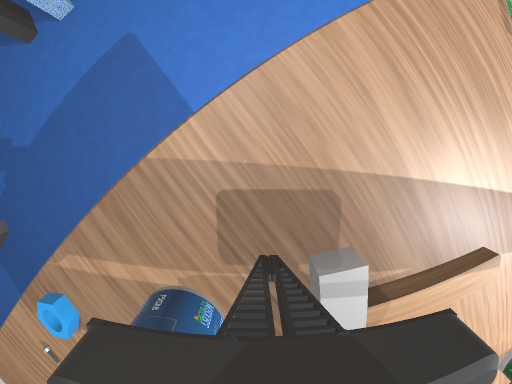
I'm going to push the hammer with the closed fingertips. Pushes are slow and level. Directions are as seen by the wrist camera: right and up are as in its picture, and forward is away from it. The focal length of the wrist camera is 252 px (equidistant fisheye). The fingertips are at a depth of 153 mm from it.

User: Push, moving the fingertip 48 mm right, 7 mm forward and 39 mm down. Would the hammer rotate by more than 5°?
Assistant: Yes

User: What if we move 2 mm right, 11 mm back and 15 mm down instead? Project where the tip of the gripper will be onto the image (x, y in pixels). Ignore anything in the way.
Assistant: [272, 287]

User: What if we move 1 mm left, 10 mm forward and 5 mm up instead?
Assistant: [265, 248]

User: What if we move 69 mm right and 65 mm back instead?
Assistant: [429, 285]
